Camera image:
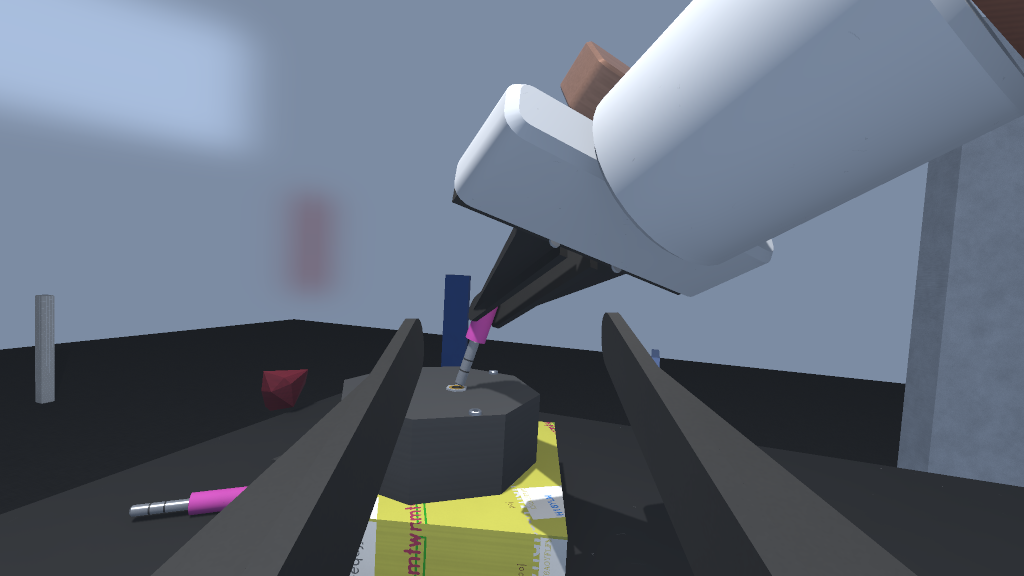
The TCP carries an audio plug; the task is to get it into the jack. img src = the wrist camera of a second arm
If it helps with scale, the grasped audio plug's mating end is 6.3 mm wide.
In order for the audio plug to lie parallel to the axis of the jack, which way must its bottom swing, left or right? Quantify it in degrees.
right, 16.5 degrees

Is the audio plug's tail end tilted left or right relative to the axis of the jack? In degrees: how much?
right, 16.5 degrees

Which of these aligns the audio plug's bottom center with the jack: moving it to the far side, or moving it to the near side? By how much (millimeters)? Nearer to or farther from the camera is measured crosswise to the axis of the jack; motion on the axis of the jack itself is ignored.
Can't tell exactly from this view: somewhere between 3.0 mm to the near side and 7.0 mm to the far side. I'd look again from closer, or from another side.
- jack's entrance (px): (456, 387)
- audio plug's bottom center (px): (459, 384)
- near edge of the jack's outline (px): (456, 388)
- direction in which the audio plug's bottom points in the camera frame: [-0.34, 0.94, 0.05]
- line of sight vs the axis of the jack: 75.1 degrees
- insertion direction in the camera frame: [-0.05, 1.00, 0.05]
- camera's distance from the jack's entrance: 28.6 cm
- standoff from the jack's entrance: 2.3 mm
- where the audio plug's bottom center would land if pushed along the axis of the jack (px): (459, 387)
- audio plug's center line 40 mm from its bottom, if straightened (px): (462, 321)
